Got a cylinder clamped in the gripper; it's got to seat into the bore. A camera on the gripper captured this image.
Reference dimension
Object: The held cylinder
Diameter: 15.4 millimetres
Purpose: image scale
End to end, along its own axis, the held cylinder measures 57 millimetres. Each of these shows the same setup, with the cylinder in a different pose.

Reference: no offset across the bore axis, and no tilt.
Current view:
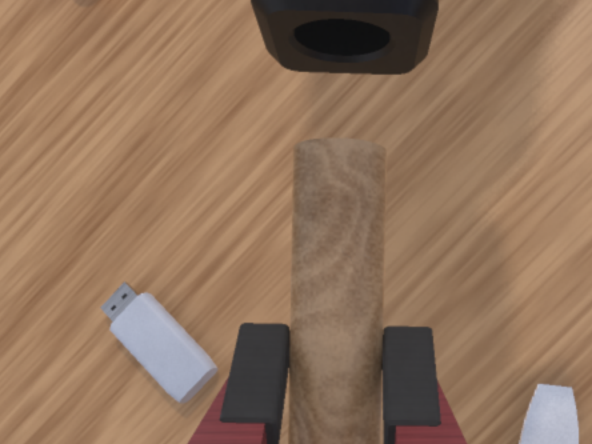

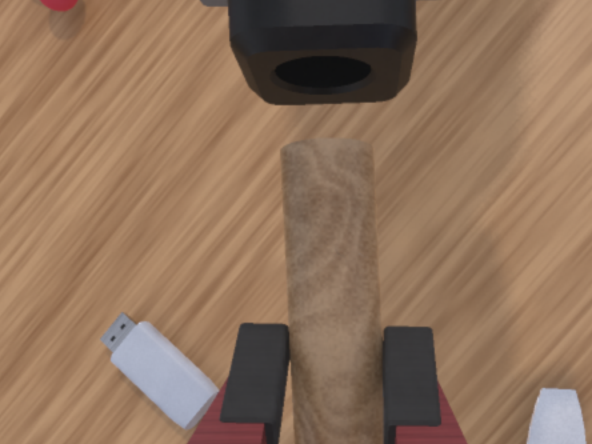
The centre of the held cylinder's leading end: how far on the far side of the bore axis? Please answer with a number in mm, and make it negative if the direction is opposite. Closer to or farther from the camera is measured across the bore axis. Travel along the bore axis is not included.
0.0

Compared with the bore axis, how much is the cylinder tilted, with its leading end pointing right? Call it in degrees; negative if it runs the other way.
0

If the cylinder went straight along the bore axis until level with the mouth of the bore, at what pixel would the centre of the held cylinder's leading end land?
(323, 76)

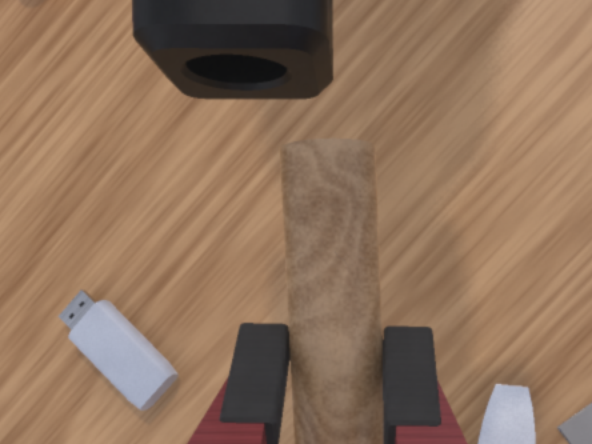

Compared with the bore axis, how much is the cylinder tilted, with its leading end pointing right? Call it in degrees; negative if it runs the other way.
-2

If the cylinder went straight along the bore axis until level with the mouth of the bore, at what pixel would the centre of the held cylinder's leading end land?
(326, 73)
